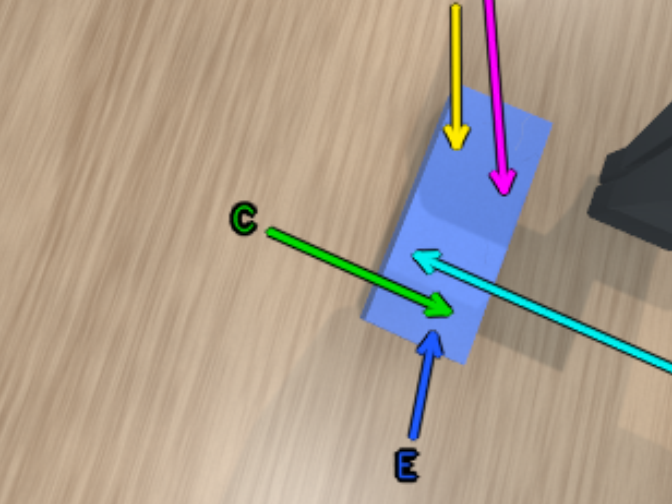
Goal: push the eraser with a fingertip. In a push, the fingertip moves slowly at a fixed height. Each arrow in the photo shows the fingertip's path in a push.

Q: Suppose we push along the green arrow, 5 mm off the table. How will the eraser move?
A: It slides, and turns counterclockwise by about 45° (seen from above).
